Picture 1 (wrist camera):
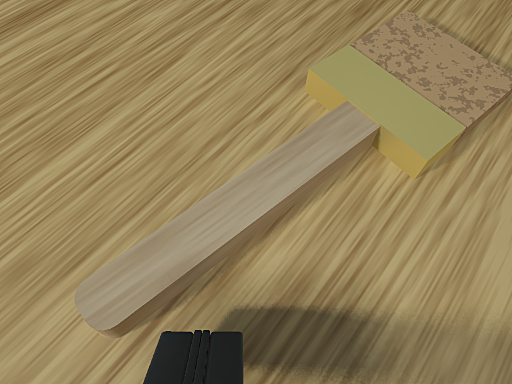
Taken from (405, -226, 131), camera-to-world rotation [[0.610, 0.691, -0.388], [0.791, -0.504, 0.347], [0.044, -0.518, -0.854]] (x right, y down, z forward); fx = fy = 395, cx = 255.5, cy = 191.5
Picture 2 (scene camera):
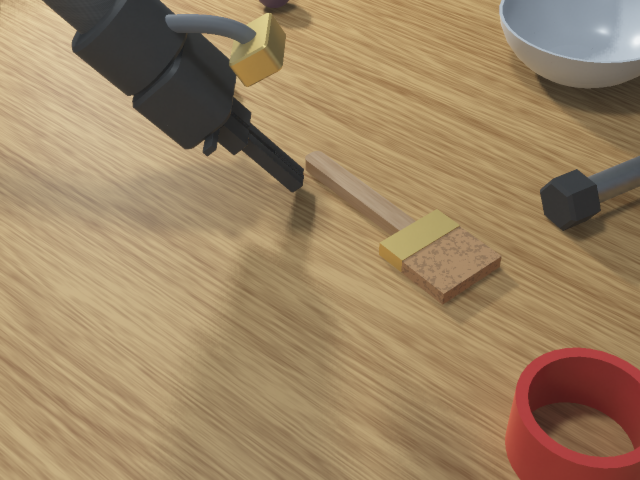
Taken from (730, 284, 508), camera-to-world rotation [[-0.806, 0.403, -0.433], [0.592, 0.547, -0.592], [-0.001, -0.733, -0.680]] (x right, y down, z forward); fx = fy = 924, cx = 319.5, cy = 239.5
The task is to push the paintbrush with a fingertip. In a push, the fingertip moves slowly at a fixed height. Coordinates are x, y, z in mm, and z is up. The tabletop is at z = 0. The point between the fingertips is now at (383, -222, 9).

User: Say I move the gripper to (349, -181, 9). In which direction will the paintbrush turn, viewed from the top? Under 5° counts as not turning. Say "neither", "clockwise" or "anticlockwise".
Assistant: clockwise

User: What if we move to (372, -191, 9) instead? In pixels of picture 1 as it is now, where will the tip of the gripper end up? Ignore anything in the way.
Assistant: (262, 262)

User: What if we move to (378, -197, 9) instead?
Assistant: (259, 289)
